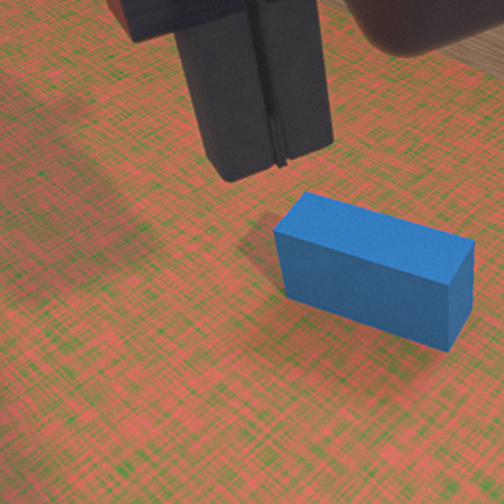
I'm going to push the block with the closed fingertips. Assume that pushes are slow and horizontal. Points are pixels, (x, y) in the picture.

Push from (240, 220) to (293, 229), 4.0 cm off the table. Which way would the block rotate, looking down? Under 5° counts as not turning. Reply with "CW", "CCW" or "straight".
straight
